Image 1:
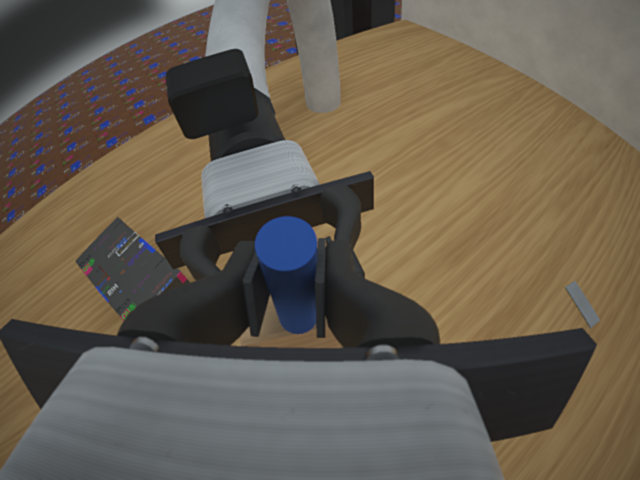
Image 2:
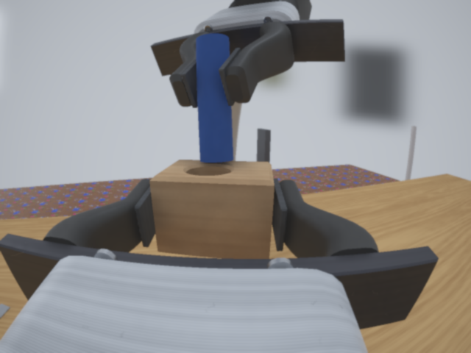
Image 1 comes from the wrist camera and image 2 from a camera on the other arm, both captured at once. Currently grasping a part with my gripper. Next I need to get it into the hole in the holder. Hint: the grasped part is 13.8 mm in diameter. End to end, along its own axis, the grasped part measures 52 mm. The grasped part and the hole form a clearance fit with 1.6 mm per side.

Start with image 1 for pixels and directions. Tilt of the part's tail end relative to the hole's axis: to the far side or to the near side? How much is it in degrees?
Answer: Near side, 5.7°

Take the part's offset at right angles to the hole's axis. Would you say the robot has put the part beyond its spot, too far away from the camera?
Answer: No

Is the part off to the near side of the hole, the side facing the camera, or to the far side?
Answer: near

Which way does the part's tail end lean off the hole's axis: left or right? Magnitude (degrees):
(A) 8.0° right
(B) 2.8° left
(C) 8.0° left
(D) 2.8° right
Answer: D
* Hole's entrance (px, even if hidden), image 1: (294, 287)
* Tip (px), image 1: (298, 315)
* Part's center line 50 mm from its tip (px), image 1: (286, 245)
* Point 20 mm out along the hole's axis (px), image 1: (286, 259)
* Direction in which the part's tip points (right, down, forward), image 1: [0.00, 0.51, 0.86]
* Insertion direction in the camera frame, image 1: [0.07, 0.57, 0.82]
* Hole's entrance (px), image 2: (208, 169)
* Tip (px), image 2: (216, 160)
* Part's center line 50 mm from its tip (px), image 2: (212, 42)
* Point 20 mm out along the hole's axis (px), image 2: (208, 114)
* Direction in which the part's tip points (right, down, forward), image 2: [0.04, 0.99, 0.17]
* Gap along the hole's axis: 0.1 cm
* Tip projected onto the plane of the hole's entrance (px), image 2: (216, 162)
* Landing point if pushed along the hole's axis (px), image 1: (298, 316)
